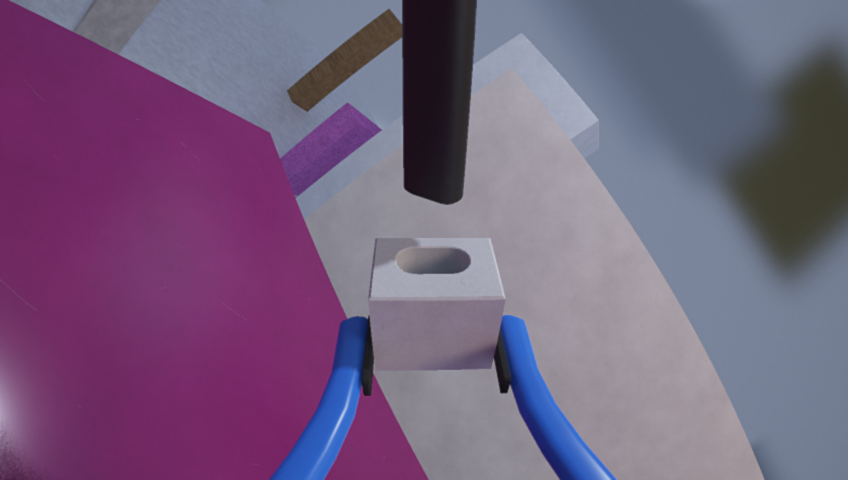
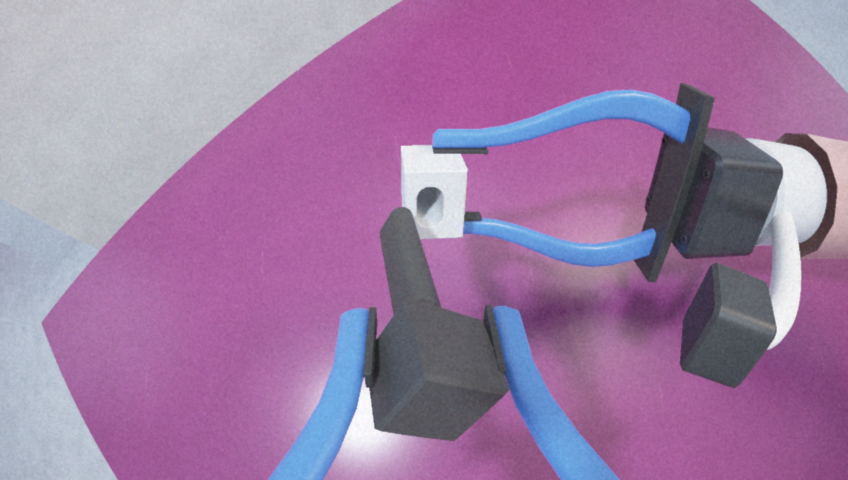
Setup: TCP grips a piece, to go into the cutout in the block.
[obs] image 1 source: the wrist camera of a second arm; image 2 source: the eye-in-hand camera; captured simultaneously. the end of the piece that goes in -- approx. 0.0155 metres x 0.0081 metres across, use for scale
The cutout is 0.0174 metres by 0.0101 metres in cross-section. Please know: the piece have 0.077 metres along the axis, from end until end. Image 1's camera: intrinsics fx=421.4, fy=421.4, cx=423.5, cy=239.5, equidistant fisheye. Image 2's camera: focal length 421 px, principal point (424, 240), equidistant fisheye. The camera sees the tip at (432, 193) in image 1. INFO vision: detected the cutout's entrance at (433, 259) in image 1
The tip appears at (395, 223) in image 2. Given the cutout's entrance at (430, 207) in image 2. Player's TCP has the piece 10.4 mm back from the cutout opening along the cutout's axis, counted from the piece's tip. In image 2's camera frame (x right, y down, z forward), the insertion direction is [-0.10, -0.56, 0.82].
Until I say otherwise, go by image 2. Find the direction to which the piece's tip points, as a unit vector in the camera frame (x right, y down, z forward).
[-0.18, -0.56, 0.81]

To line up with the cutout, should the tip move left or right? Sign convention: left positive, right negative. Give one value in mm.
-13.1

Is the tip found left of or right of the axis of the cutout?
left

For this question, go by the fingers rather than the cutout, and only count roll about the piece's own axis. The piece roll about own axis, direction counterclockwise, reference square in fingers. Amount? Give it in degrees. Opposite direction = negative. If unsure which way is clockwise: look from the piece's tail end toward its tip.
-30

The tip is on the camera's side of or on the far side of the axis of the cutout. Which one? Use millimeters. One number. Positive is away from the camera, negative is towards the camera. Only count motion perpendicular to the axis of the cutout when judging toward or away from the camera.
-1.8

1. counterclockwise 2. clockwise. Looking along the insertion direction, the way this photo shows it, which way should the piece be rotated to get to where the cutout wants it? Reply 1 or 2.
1

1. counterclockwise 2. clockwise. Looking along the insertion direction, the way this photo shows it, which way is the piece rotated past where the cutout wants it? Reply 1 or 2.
2

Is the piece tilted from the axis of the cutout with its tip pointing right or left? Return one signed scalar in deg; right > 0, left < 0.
-5

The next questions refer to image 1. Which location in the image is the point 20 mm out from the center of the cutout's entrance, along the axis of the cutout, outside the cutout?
(435, 183)

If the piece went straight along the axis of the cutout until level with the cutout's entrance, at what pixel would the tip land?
(431, 228)

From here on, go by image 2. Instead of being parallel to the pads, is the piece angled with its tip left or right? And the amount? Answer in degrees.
left, 8 degrees

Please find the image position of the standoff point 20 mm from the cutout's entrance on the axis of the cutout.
(436, 237)

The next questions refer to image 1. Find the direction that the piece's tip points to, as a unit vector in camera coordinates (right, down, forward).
[-0.02, 0.76, 0.65]

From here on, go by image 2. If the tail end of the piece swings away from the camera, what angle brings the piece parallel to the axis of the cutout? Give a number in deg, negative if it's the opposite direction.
-1

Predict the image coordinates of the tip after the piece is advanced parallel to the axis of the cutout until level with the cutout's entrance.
(394, 208)

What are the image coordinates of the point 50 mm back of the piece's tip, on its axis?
(420, 326)

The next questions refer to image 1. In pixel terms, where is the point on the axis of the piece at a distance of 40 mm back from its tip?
(438, 31)

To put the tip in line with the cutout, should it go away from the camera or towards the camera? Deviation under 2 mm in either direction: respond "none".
towards

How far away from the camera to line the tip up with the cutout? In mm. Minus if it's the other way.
-13.2
